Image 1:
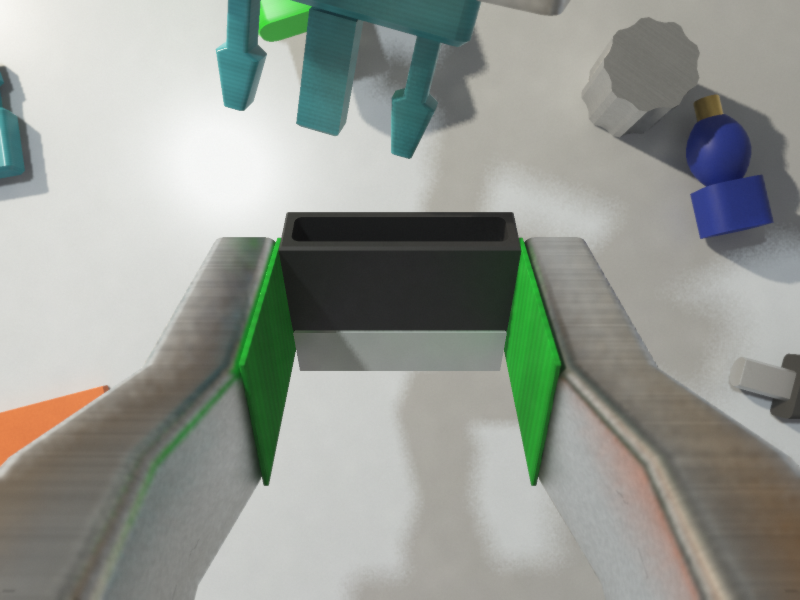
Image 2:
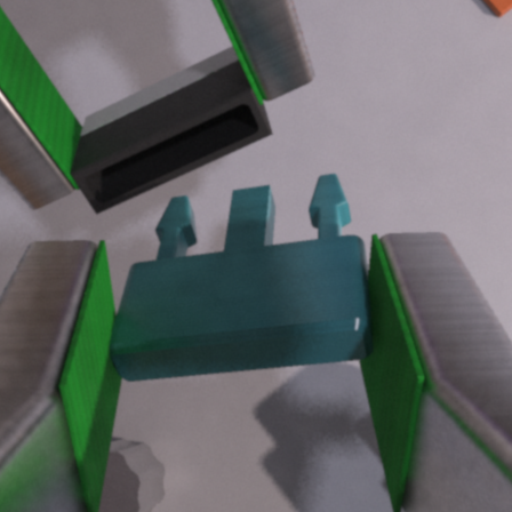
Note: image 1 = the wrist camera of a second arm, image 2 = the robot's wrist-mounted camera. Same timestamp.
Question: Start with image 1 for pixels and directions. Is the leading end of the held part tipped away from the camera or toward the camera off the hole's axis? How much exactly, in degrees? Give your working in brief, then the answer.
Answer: If it were straight, the held part would be seen about 60° from end-on
It's seen about 65° from end-on
Its rear end leans 65 - 60 = 5° away from the camera, so its leading end points toward the camera
So: toward, 5 degrees
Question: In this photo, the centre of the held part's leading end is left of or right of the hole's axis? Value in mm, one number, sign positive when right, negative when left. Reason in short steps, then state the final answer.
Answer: Leading end at [321, 126], hole at [399, 228]
Gap along the axis ≈ 12.4 mm
Pushed straight in, it lands at [328, 197]
Its miss has a component of 70.1 px left
Scale that way ≈ 6.6 px/mm
Offset = 70.1 / 6.6 = 10.6 mm
So: -10.6
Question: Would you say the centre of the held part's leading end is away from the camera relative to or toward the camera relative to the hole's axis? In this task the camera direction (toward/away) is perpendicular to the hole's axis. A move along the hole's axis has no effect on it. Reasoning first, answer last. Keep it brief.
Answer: Image 1: leading end at [321, 126], hole at [399, 228]
Image 2: leading end at [254, 197], hole at [170, 154]
Let g be the gap along the axis, d the offset away from image 1's camera, and s the offset to the right in image 1
s ≈ -10.6 mm
In image 1 it looks 14.5 mm out along the axis: 0.78 g + 0.62 d + 0.05 s = 14.5
In image 2 it looks 13.5 mm across the axis (right is positive): 0.54 d - 0.84 s = 13.5
Solving: g = 12.5 mm, d = 8.5 mm
So: away
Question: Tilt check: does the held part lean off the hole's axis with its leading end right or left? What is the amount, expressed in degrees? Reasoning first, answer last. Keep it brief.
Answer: Leading end at [321, 126]
10 mm back along its center line: [331, 56]
If it were straight, that would be at [314, 57]
The difference has a component of 16.4 px right
At about 7.62 px/mm, that's 16.4 / 7.62 = 2.2 mm
Its rear end leans asin(2.2 / 10) = 13° that way, so its leading end points left
So: left, 13 degrees
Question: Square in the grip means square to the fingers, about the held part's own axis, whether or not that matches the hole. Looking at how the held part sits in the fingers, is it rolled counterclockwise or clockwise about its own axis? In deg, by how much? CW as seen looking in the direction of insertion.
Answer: counterclockwise, 13 degrees
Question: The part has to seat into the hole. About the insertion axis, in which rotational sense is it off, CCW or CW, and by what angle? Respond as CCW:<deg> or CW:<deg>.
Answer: CW:11
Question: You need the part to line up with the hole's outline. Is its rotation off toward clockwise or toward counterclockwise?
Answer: It's off toward clockwise.
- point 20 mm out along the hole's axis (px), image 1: [399, 103]
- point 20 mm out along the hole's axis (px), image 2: [170, 208]
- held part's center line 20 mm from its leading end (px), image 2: [245, 281]
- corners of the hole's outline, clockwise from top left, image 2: [82, 178], [247, 101], [261, 131], [99, 205]
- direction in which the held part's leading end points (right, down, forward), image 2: [0.07, -0.70, 0.71]
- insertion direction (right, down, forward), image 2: [-0.09, -0.57, 0.82]
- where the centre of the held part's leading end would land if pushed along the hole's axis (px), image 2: [248, 165]
